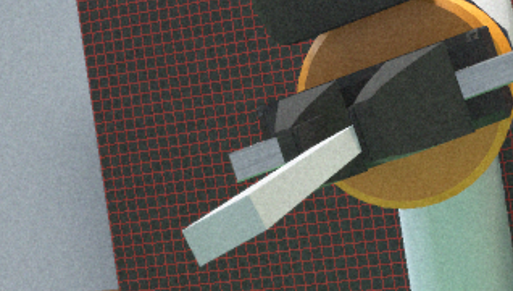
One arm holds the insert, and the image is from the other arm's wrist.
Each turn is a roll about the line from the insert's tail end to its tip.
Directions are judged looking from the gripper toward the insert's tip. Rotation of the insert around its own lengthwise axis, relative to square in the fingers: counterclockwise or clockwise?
Clockwise

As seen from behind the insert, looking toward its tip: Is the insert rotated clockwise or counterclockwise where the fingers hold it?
Clockwise
